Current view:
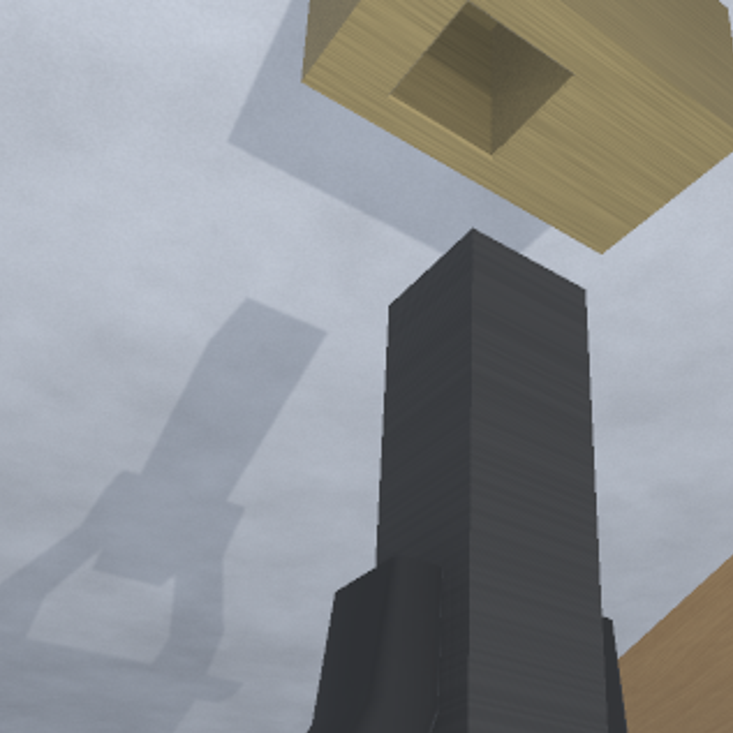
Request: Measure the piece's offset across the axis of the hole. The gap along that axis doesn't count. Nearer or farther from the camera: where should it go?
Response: farther
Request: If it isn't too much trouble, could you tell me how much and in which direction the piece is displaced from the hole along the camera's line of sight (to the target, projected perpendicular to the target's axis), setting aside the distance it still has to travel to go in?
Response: 1.1 mm toward the camera
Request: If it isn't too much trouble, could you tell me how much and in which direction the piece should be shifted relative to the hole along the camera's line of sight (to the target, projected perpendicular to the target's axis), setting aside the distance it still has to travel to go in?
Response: 1.1 mm away from the camera
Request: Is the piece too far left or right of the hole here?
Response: right
